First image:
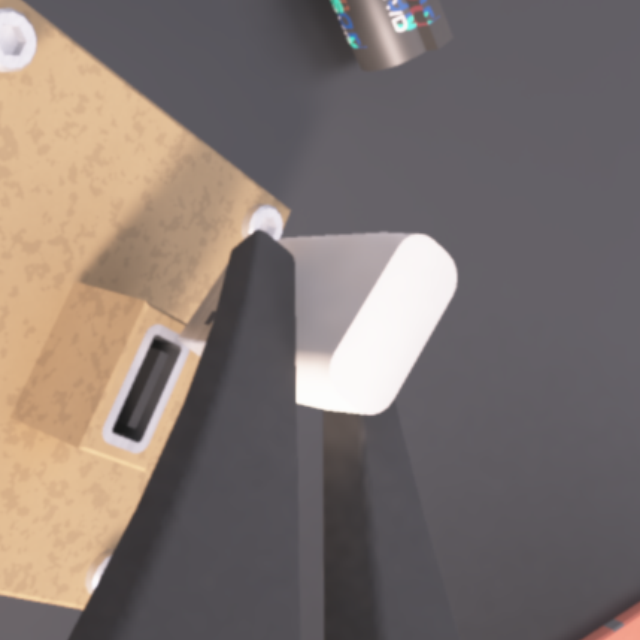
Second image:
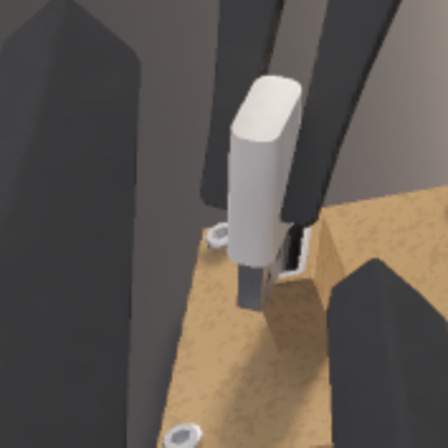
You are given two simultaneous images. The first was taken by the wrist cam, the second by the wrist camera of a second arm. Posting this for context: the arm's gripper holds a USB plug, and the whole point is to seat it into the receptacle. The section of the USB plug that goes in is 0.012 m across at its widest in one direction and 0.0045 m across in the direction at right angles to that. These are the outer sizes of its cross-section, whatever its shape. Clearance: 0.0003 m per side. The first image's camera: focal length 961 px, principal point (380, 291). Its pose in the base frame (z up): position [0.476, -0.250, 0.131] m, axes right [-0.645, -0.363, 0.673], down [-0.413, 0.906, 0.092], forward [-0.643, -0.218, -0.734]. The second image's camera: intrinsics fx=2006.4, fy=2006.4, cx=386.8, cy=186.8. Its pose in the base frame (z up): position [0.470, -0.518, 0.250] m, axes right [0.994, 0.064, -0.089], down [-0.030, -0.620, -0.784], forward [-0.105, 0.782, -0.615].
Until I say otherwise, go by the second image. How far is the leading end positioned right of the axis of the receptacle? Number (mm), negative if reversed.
-6.9
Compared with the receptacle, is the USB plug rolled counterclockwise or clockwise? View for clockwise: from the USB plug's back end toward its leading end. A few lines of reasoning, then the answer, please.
Across its leading end, its midline runs from (247, 285) to (272, 291)
Matched to the receptacle, that would run from (246, 286) to (273, 289)
So it's rolled about 11° clockwise
Final answer: Clockwise
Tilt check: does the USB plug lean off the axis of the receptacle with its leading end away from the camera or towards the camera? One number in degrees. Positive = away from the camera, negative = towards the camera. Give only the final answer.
7
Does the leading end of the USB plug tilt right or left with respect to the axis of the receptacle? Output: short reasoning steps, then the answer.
Leading end at (260, 288)
30 mm back along its center line: (265, 147)
If it were straight, that would be at (202, 149)
The difference has a component of 58.8 px right
At about 6.31 px/mm, that's 58.8 / 6.31 = 9.3 mm
Its back end leans asin(9.3 / 30) = 18° that way, so its leading end points left
Final answer: Left
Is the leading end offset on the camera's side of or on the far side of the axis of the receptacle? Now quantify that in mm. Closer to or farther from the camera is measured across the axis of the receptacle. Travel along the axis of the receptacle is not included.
Camera's side, 10.3 mm
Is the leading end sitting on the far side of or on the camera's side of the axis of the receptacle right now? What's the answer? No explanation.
Camera's side
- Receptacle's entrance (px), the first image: (147, 388)
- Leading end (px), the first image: (217, 308)
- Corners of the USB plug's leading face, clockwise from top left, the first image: (229, 258), (256, 279), (204, 359), (175, 339)
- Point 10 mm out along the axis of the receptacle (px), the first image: (203, 409)
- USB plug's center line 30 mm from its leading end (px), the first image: (349, 319)
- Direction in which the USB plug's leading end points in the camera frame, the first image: [-0.57, -0.02, 0.82]
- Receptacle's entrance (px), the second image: (288, 249)
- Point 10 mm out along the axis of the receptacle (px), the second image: (270, 205)
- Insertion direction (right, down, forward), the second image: [0.27, 0.77, 0.59]
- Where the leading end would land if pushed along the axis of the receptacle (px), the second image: (264, 298)
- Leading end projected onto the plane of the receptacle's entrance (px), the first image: (204, 305)
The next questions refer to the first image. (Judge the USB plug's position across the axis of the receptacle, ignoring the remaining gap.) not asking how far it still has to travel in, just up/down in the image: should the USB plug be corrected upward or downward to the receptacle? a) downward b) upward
a
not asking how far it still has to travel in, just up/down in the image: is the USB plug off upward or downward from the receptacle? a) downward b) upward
b
